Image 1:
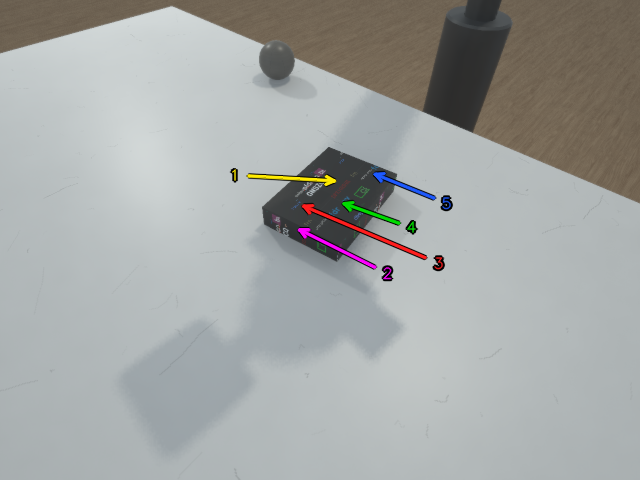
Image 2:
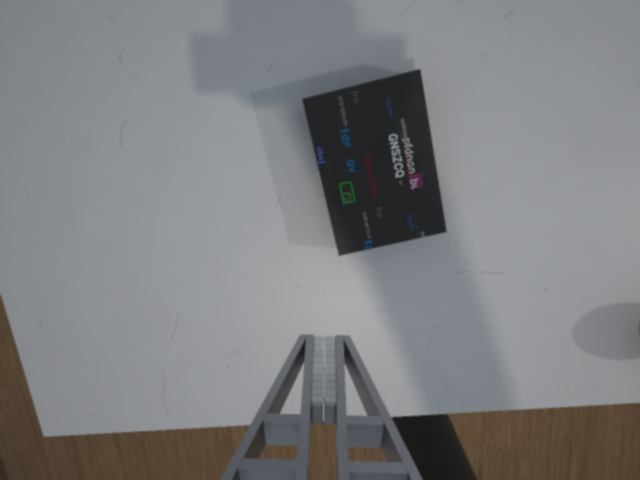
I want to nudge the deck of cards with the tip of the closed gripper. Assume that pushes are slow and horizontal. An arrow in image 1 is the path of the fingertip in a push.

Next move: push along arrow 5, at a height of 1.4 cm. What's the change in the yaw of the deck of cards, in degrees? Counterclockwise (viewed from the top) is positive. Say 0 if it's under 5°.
18
